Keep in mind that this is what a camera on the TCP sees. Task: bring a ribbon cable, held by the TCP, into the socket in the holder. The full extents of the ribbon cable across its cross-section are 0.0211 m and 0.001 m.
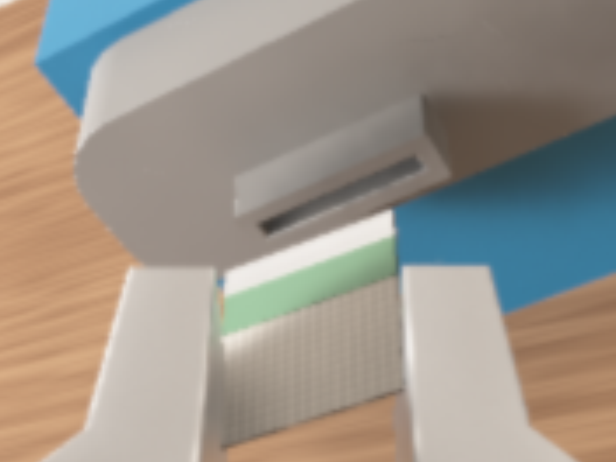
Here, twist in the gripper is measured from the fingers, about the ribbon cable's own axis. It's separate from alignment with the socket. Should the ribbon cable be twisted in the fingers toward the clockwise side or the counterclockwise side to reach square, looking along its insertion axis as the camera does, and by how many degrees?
the clockwise side, 26 degrees
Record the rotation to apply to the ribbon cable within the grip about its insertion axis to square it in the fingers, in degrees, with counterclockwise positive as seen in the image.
-26°
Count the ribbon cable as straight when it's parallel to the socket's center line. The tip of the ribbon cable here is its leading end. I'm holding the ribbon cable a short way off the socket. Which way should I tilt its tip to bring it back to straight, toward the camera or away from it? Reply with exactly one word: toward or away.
away
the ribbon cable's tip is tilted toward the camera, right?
yes
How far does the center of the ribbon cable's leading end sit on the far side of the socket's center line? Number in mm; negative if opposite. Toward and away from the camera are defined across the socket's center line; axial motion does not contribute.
-7.3
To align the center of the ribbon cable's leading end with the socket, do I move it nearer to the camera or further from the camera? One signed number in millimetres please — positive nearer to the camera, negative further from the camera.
-7.3
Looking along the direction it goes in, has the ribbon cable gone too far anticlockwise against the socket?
No
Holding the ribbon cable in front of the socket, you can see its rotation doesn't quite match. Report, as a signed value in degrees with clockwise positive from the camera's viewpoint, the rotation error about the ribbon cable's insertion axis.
+2 degrees
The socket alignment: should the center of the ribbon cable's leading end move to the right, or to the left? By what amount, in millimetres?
Right, 3.8 mm
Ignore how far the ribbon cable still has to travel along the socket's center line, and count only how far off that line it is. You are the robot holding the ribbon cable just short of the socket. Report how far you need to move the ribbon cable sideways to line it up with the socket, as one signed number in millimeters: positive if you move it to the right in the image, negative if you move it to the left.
+3.8 mm
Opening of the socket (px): [340, 197]
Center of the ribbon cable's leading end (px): [308, 244]
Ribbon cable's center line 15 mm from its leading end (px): [308, 342]
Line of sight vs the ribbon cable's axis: 43 degrees
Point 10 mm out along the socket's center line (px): [341, 251]
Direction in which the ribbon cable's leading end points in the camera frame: [-0.01, -0.78, 0.63]
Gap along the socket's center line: 17.1 mm
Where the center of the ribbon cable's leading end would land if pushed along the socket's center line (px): [309, 150]
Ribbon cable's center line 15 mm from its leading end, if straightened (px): [307, 339]
